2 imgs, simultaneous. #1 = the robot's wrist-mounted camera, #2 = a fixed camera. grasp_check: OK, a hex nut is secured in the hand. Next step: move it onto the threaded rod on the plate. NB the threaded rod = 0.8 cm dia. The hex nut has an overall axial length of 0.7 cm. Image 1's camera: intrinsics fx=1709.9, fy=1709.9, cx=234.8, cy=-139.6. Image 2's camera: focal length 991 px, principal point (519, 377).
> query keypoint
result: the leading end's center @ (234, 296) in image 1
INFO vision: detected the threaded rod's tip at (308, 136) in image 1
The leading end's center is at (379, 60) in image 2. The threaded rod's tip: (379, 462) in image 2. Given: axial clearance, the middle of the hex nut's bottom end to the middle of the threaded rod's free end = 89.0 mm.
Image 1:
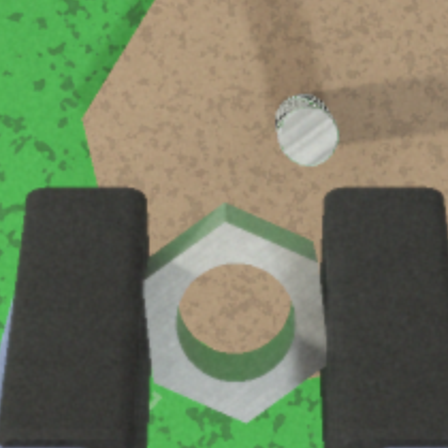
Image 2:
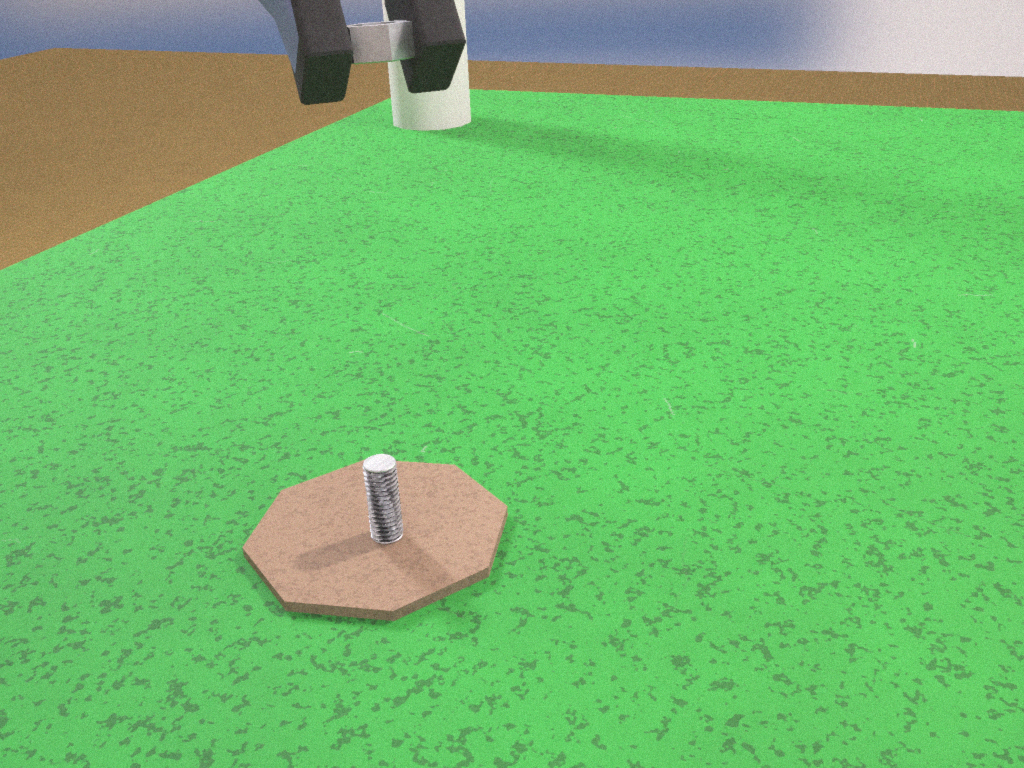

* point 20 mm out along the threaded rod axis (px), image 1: (316, 153)
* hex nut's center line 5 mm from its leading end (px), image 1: (235, 315)
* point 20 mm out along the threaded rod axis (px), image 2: (370, 386)
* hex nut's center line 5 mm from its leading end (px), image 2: (375, 33)
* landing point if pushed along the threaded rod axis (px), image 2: (414, 446)
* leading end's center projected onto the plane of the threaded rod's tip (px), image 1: (235, 162)
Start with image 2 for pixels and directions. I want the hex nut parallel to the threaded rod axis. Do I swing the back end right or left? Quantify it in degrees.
right, 2°
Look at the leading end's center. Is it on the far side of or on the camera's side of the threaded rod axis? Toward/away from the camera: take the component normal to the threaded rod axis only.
far side
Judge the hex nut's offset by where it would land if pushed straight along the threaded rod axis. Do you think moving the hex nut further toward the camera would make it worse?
No
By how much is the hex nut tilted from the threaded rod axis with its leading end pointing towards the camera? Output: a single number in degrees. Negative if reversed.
4
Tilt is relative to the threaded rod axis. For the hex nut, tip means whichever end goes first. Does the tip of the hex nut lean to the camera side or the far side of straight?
It leans to the camera side, by 4°.
